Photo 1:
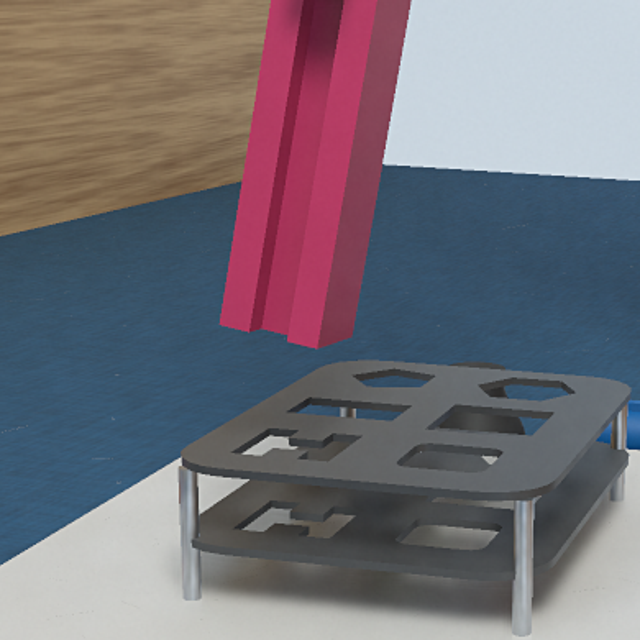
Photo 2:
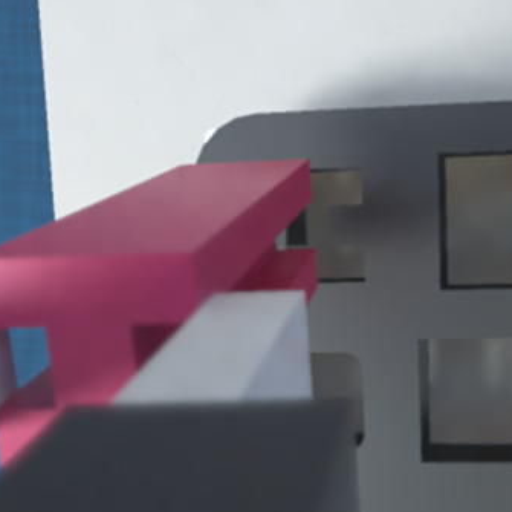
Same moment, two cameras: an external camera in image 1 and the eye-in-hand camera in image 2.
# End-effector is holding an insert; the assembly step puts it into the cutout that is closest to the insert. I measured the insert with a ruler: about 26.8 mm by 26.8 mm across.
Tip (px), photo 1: [287, 331]

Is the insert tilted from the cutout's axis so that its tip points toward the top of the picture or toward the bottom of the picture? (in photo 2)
Up

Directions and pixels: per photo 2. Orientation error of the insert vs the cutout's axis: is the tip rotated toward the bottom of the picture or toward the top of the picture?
Up
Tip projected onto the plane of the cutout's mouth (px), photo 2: [288, 224]

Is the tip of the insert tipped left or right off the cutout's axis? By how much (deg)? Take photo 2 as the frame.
Left, 5 deg

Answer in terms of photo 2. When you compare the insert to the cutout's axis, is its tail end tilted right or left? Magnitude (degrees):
Right, 5 deg
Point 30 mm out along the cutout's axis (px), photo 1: [295, 334]

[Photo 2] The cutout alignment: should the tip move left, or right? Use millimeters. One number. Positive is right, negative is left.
5

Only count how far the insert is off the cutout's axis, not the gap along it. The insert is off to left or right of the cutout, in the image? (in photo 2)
Left

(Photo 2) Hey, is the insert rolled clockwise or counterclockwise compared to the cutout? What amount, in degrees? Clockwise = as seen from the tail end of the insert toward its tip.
0 deg
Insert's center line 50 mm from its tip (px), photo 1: [319, 141]
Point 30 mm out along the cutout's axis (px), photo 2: [274, 228]

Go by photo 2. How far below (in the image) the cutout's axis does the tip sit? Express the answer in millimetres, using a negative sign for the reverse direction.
0
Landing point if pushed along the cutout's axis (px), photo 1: [289, 448]
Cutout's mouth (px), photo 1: [297, 444]
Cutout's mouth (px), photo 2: [307, 226]
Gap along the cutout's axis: 32 mm
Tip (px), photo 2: [250, 226]
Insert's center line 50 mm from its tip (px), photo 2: [192, 278]
